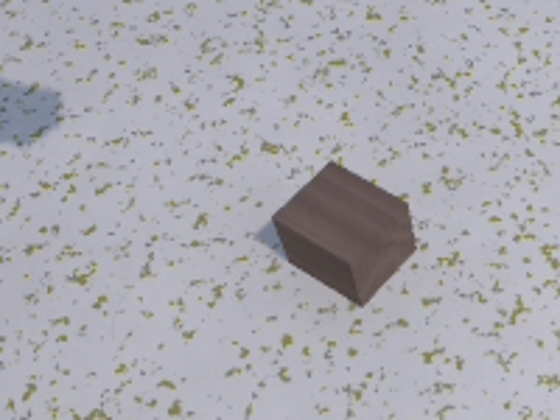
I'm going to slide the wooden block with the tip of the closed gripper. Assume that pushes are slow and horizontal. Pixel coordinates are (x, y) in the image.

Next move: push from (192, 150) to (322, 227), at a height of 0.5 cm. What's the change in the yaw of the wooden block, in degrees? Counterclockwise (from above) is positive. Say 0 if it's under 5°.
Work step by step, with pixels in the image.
In the image, it goes mostly right.
The center of mass is at (346, 233). Projected to the push's height, it's at (349, 244).
The push's line passes through the center of mass.
Pushing right, through the center of mass, slides it with almost no turn.
Answer: 0
